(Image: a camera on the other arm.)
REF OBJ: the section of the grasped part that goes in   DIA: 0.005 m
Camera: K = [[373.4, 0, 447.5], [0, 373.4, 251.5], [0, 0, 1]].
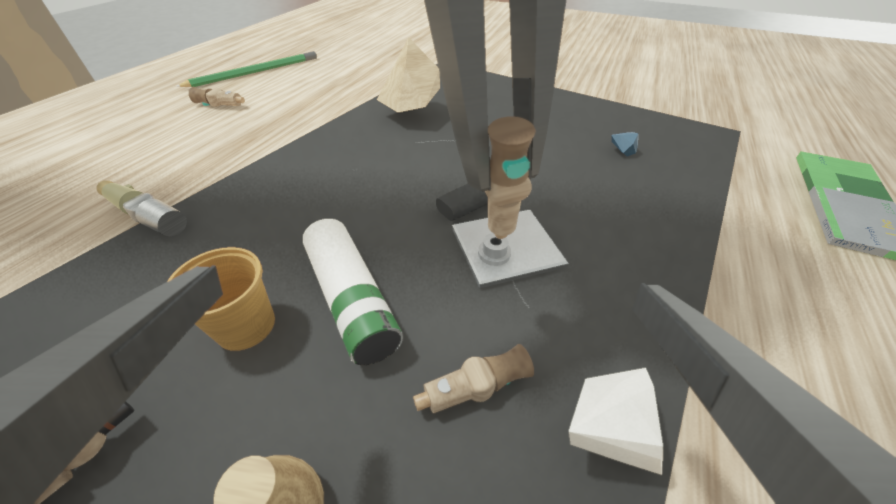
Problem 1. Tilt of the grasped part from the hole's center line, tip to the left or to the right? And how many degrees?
Right, 2 degrees

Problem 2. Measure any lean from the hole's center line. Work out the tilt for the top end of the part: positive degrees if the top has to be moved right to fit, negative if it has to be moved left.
+2°

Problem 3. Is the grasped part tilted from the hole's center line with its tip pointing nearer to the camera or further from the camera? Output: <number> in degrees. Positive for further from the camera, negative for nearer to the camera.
+7

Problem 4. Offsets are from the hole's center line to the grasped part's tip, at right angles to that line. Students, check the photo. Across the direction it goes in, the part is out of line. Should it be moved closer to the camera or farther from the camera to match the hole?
Farther

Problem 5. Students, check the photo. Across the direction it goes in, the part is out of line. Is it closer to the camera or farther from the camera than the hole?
Closer
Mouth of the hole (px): (495, 241)
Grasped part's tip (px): (501, 233)
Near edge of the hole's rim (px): (495, 245)
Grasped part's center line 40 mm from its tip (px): (510, 140)
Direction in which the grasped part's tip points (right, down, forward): [0.05, 0.61, 0.79]
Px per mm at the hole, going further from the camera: 1.5
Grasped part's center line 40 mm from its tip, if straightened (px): (515, 131)
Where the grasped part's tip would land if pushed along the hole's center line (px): (493, 286)
